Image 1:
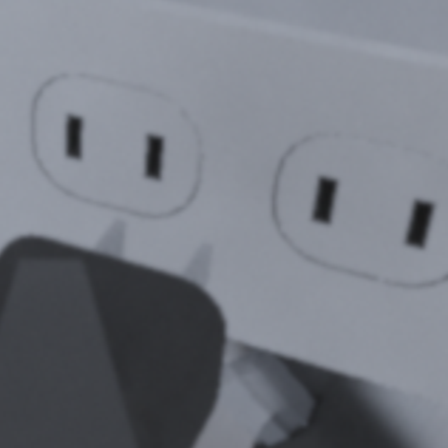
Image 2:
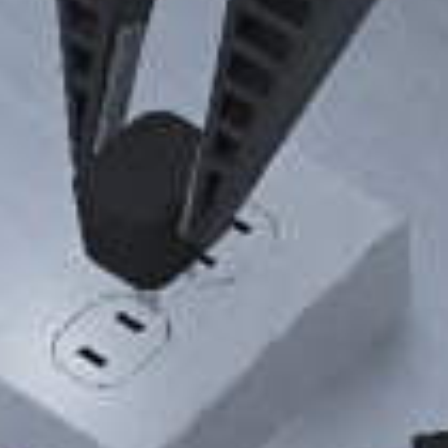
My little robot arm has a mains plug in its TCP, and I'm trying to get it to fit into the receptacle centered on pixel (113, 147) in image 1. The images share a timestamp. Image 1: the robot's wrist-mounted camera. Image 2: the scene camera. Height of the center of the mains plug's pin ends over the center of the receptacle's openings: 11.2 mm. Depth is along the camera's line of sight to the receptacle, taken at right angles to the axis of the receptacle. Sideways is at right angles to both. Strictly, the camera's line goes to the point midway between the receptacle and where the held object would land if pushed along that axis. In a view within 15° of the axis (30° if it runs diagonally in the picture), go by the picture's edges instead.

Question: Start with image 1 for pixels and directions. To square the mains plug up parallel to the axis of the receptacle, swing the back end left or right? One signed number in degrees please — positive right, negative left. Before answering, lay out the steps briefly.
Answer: Tip at (163, 248)
10 mm back along its center line: (135, 288)
If it were straight, that would be at (135, 288)
The difference has a component of 0.0 px left
At about 7.54 px/mm, that's 0.0 / 7.54 = 0.0 mm
Its back end leans asin(0.0 / 10) = 0° that way
Final answer: 0
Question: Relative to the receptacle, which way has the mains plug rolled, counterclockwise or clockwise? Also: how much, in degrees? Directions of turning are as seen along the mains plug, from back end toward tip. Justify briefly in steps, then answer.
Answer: Across its tip, its midline runs from (115, 235) to (211, 262)
Matched to the receptacle, that would run from (115, 235) to (211, 262)
So it's rolled about 0°
Final answer: 0 deg
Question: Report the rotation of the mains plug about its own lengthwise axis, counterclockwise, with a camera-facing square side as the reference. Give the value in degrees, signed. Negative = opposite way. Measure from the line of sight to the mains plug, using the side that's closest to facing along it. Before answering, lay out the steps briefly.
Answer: Across its tip, its midline runs from (115, 235) to (211, 262)
Square to the camera, that would run from (120, 219) to (205, 277)
So it's rolled about 24° counterclockwise
Final answer: +24
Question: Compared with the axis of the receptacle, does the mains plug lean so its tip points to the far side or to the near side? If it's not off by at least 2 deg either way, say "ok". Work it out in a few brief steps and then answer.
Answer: Tip at (163, 248)
10 mm back along its center line: (135, 288)
If it were straight, that would be at (135, 288)
The difference has a component of 0.0 px to the near side
At about 5.58 px/mm, that's 0.0 / 5.58 = 0.0 mm
Its back end leans asin(0.0 / 10) = 0° that way
Final answer: ok
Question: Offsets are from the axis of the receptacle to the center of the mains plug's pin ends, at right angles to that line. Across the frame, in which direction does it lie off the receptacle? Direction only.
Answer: right
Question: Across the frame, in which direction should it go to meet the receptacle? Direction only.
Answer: left
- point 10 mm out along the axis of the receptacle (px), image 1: (85, 180)
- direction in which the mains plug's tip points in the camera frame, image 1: [0.46, -0.53, 0.71]
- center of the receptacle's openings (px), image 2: (111, 339)
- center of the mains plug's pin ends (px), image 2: (166, 288)
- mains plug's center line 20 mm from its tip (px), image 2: (158, 230)
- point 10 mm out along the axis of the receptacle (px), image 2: (106, 311)
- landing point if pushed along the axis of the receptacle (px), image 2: (171, 320)
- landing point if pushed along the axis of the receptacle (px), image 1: (191, 207)
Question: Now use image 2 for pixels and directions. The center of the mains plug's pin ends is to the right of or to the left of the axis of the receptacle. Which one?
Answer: right
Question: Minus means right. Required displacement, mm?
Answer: 14.0 mm
